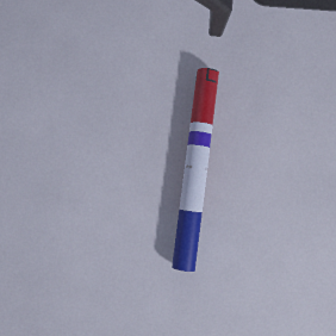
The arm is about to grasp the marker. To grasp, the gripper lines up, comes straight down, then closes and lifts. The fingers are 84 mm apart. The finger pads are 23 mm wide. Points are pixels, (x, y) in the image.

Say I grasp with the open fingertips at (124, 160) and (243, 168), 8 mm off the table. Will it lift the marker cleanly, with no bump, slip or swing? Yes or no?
Yes
